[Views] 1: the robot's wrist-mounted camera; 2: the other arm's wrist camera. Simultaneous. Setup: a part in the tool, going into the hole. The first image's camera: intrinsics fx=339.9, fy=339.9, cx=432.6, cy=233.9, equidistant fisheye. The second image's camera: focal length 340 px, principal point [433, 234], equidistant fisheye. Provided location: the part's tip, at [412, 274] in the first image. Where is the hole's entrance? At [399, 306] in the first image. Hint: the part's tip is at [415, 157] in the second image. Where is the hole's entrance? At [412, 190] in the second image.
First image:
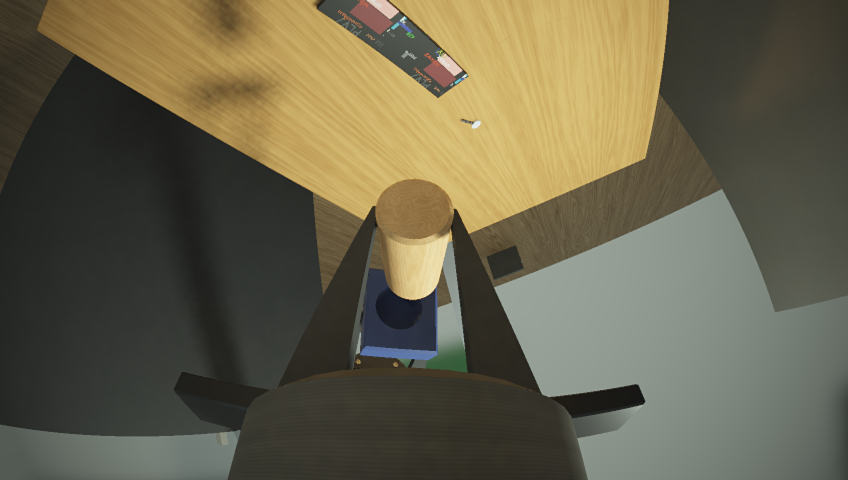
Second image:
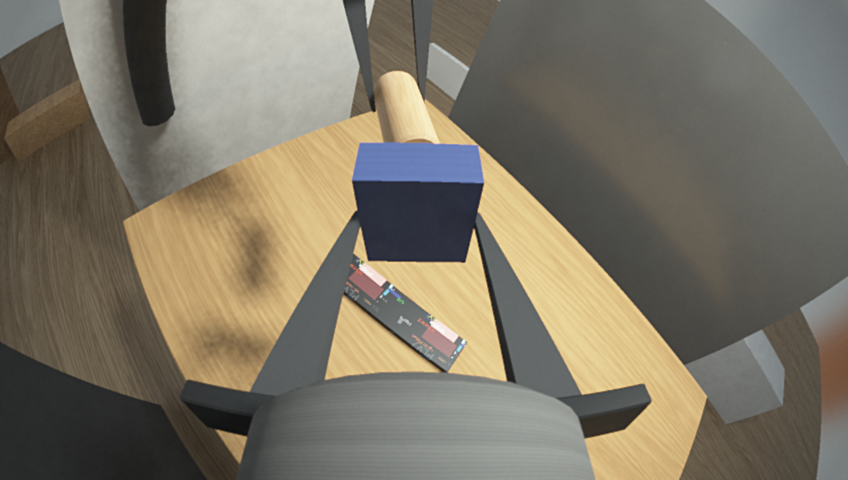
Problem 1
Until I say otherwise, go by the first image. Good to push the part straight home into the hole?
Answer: No. Swing the part's back end 13.0 degrees right and 3.1 degrees toward the top of the picture, pivoting on its tip. Move the part 0.8 cm toward the bottom of the picture. Then push it straight in.
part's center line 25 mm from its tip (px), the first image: [412, 256]
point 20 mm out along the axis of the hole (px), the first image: [406, 295]
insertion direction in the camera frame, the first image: [-0.29, 0.49, 0.82]
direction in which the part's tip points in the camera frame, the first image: [-0.07, 0.47, 0.88]
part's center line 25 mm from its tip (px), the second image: [406, 127]
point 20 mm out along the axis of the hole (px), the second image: [413, 160]
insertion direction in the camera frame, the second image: [0.01, 0.81, -0.59]
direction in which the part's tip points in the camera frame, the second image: [0.24, 0.82, -0.52]
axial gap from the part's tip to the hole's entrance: 3.2 cm
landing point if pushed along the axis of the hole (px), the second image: [413, 202]
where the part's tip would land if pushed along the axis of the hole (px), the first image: [400, 294]
